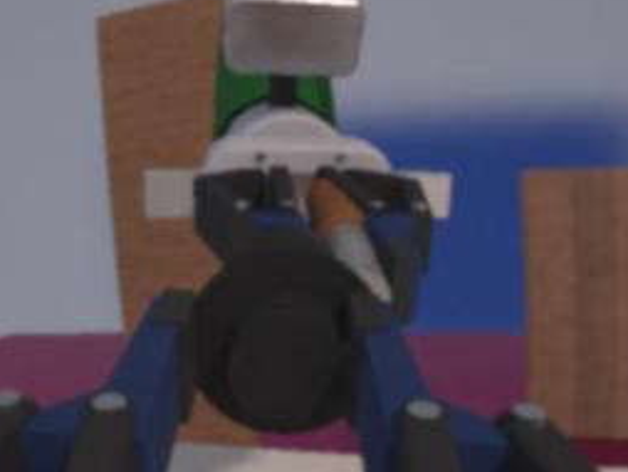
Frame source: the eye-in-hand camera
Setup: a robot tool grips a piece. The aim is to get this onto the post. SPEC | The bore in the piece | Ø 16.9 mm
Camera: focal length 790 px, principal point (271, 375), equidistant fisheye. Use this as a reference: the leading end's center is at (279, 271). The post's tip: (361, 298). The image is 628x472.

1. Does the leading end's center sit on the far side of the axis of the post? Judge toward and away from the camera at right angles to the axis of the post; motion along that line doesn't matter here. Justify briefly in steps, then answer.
Leading end at (279, 271), post at (361, 298)
Gap along the axis ≈ 7.3 mm
Pushed straight on, it lands at (279, 262)
Its miss has a component of 48.9 px to the near side
Scale that way ≈ 3.54 px/mm
Offset = 48.9 / 3.54 = 13.8 mm
Answer: no
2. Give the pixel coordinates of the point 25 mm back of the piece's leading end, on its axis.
(282, 303)
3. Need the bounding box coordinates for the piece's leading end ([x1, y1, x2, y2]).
[232, 225, 327, 316]
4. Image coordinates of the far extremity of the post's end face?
(365, 324)
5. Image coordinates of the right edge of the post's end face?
(390, 293)
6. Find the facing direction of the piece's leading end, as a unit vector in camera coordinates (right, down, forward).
[-0.02, -0.41, 0.91]
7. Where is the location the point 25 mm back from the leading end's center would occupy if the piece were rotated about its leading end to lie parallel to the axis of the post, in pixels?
(280, 305)
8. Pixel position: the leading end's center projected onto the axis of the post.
(364, 308)
